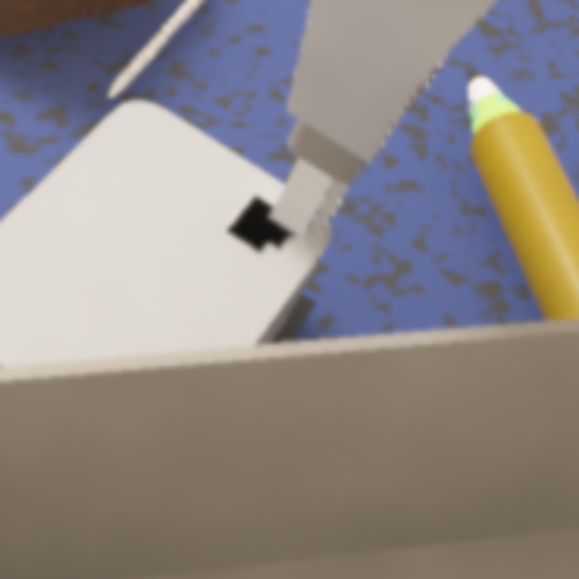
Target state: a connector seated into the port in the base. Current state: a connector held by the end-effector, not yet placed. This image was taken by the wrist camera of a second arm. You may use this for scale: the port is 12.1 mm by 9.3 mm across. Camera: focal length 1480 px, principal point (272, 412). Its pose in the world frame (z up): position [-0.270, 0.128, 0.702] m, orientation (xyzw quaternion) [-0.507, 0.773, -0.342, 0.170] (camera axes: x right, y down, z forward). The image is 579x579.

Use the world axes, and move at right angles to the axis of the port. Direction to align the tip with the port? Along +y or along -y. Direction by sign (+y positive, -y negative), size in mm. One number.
8.7
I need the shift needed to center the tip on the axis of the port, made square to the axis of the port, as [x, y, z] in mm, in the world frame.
[-1.9, 8.7, 1.2]
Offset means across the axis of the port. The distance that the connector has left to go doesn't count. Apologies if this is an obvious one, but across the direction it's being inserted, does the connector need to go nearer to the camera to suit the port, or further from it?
nearer
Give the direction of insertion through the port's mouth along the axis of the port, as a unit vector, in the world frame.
[0.22, 0.18, -0.96]
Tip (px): (298, 210)
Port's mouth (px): (257, 223)
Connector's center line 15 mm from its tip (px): (331, 148)
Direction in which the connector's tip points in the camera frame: [-0.35, 0.60, 0.72]
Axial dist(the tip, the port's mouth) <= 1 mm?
Yes
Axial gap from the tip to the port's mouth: 0.4 mm
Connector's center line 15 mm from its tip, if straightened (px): (330, 150)
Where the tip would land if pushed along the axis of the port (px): (297, 212)
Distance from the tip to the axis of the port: 9.0 mm
